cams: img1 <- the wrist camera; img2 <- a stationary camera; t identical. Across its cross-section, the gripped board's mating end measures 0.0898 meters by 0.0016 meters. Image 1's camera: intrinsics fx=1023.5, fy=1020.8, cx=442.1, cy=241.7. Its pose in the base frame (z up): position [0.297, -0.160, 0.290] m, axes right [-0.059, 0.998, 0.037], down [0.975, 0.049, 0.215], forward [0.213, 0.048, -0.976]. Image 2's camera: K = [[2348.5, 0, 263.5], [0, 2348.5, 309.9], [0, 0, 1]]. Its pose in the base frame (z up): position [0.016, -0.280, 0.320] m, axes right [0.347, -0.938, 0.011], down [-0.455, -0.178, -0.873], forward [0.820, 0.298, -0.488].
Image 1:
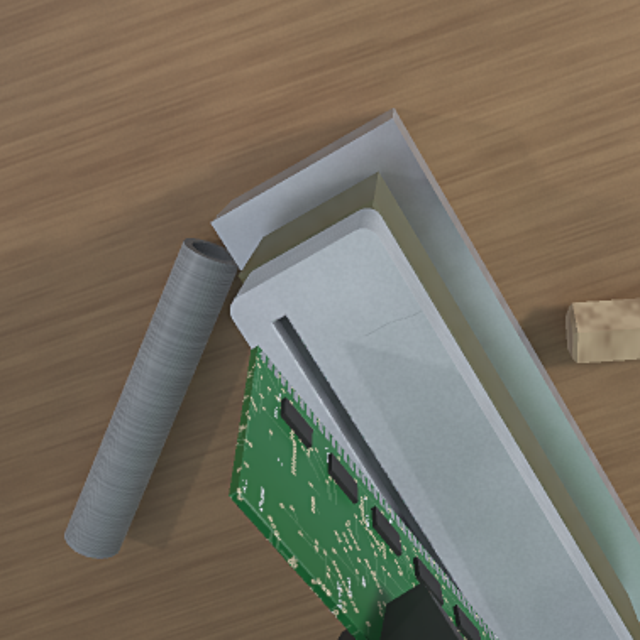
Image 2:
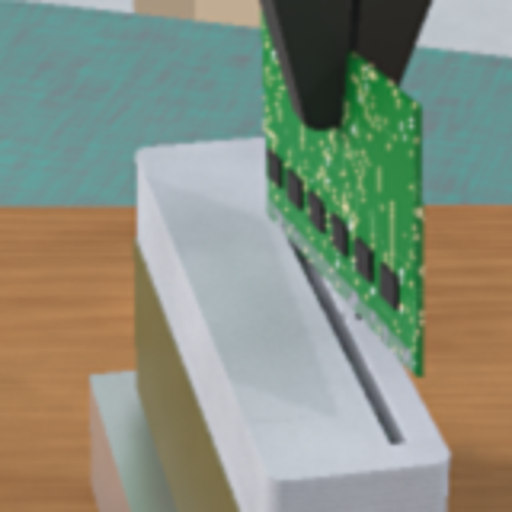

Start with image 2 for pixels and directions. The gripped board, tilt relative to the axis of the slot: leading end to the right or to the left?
Right
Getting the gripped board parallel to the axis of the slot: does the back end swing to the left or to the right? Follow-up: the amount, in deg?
Right, 3°
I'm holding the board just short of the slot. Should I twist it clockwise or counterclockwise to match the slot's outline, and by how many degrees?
Clockwise, 4 degrees.
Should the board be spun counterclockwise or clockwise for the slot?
Clockwise
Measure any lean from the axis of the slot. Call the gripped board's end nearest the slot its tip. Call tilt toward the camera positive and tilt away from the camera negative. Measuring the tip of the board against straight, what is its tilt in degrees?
+7°
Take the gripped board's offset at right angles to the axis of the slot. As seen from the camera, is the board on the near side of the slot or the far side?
near
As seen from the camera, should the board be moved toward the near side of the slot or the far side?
far
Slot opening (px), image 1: (395, 503)
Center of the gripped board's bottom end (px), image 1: (391, 513)
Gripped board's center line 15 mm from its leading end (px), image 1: (396, 559)
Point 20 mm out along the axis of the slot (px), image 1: (394, 552)
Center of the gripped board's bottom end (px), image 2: (339, 289)
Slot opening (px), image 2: (336, 319)
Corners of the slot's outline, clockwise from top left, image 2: (277, 217), (291, 215), (406, 439), (389, 441)
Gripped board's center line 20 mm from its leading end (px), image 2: (337, 191)
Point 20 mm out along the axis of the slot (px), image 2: (339, 227)
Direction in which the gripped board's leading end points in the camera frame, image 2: [0.03, 0.92, 0.38]
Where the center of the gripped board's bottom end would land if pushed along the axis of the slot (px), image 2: (338, 323)
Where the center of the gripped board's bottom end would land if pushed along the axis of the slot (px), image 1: (391, 496)
